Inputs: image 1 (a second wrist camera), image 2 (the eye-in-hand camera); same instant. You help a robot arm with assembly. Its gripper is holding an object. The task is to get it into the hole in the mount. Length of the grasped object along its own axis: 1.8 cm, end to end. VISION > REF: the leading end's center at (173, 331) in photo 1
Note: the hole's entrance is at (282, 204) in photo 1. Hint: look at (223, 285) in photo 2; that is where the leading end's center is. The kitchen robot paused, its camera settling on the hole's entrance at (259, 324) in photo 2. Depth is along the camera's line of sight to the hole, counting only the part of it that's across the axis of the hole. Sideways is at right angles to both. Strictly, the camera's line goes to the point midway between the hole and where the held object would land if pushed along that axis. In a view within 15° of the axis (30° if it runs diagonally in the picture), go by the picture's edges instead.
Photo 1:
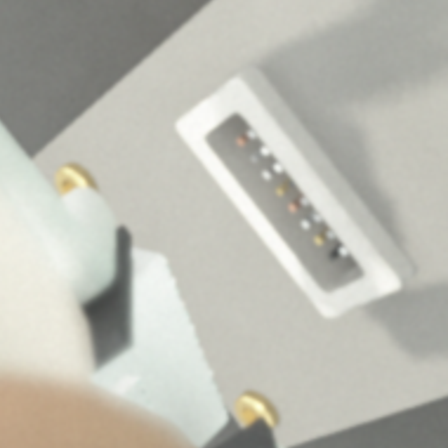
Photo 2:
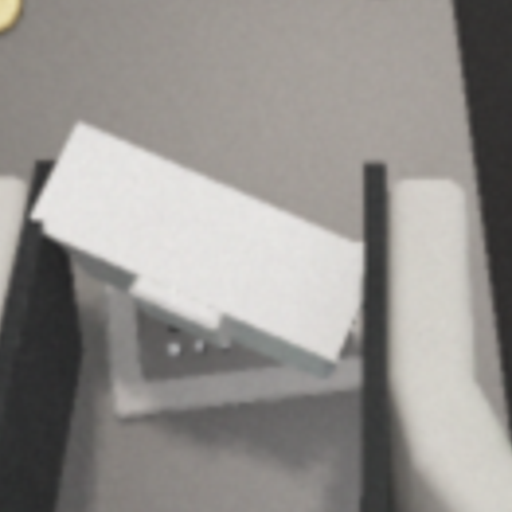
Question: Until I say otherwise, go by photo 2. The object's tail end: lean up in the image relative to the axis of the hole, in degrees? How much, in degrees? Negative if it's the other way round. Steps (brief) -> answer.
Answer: Leading end at (223, 285)
10 mm back along its center line: (213, 261)
If it were straight, that would be at (217, 272)
The difference has a component of 10.8 px up in the image
At about 15.42 px/mm, that's 10.8 / 15.42 = 0.7 mm
Its tail end leans asin(0.7 / 10) = 4° that way, so its leading end points down in the image
Final answer: 4
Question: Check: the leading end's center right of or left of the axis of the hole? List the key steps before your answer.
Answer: Leading end at (223, 285), hole at (259, 324)
Gap along the axis ≈ 17.1 mm
Pushed straight in, it lands at (232, 304)
Its miss has a component of 27.5 px left
Scale that way ≈ 12.62 px/mm
Offset = 27.5 / 12.62 = 2.2 mm
Final answer: left
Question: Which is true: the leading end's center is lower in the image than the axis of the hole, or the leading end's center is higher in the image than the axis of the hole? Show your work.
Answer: Leading end at (223, 285), hole at (259, 324)
Gap along the axis ≈ 17.1 mm
Pushed straight in, it lands at (232, 304)
Its miss has a component of 19.5 px up in the image
Scale that way ≈ 12.66 px/mm
Offset = 19.5 / 12.66 = 1.5 mm
Final answer: higher
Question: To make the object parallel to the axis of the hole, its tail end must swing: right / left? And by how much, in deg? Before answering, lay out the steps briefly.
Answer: Leading end at (223, 285)
10 mm back along its center line: (213, 261)
If it were straight, that would be at (217, 272)
The difference has a component of 4.1 px left
At about 15.47 px/mm, that's 4.1 / 15.47 = 0.3 mm
Its tail end leans asin(0.3 / 10) = 2° that way, so its leading end points right
Final answer: right, 2°
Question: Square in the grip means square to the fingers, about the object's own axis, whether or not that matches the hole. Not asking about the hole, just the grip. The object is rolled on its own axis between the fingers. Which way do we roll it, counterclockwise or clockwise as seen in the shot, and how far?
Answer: Counterclockwise, 24°
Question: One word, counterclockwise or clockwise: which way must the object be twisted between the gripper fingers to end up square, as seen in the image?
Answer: counterclockwise
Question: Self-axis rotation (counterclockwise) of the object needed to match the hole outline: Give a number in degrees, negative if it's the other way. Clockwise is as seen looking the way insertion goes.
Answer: 31
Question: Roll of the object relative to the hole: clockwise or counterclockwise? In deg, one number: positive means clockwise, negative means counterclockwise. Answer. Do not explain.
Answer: 31
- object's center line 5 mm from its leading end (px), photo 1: (136, 367)
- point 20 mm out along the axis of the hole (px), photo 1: (148, 328)
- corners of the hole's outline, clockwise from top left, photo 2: (133, 295), (376, 266), (386, 353), (141, 383)
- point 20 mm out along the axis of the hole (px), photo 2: (253, 304)
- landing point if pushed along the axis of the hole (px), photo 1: (285, 227)
